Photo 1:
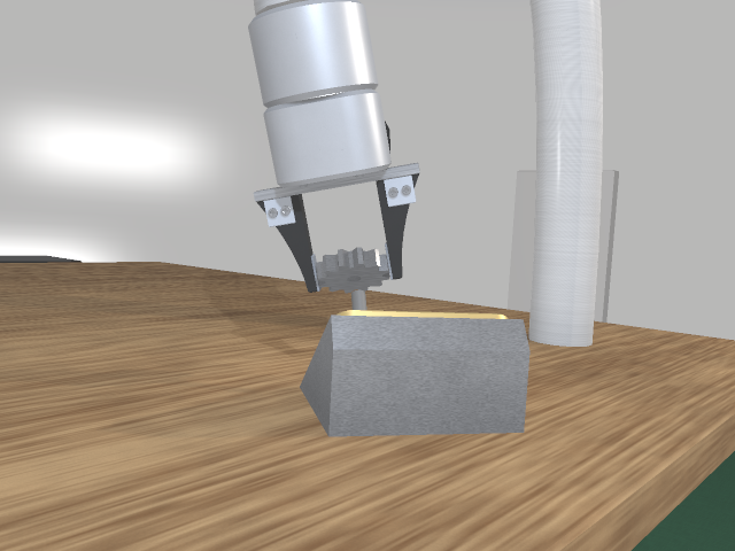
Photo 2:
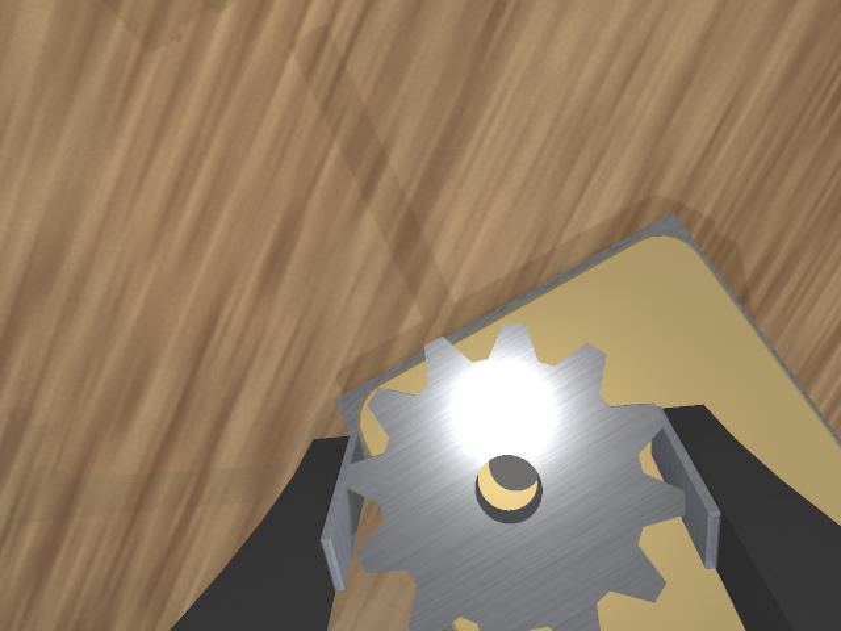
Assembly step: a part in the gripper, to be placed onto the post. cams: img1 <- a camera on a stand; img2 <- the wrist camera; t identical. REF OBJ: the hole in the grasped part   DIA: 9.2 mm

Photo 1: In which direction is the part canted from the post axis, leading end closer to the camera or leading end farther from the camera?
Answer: farther

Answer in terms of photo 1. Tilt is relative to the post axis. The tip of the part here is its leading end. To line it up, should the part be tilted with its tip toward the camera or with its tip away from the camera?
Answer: Tilt it 5° with its tip toward the camera.

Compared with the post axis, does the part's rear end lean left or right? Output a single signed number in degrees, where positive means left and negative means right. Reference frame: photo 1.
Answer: 1

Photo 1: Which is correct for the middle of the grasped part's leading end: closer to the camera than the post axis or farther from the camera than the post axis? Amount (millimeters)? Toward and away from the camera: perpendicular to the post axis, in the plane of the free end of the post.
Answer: closer, 2.0 mm

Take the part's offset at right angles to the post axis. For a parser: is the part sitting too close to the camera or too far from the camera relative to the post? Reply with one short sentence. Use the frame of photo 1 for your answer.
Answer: It is too close to the camera.

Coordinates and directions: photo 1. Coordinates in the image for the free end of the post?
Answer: (358, 293)

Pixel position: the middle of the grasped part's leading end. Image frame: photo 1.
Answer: (354, 279)

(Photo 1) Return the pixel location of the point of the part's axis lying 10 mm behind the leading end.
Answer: (352, 264)

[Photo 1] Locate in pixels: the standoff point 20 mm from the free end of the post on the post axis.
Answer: (355, 265)

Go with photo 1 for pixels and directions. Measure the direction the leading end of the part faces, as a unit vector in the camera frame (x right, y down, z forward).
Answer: [0.10, 0.91, -0.39]

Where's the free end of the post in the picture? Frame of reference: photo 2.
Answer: (515, 464)

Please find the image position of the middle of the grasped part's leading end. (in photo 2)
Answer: (507, 479)

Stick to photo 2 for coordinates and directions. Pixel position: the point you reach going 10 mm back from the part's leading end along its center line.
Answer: (508, 488)

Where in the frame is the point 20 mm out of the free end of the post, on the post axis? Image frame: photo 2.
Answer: (517, 464)

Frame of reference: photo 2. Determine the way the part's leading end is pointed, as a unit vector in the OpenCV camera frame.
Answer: [0.14, 0.16, 0.98]

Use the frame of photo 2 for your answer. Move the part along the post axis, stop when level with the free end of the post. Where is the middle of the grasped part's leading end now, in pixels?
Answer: (507, 478)

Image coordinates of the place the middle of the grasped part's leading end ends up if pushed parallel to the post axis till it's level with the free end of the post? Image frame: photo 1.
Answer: (355, 292)

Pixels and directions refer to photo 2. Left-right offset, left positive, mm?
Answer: 1.4 mm

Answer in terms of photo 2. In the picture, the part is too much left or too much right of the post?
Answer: Too much left

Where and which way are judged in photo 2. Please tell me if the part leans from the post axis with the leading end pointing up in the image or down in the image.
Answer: up

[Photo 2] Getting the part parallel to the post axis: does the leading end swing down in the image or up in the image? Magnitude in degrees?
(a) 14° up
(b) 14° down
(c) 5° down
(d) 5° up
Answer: c
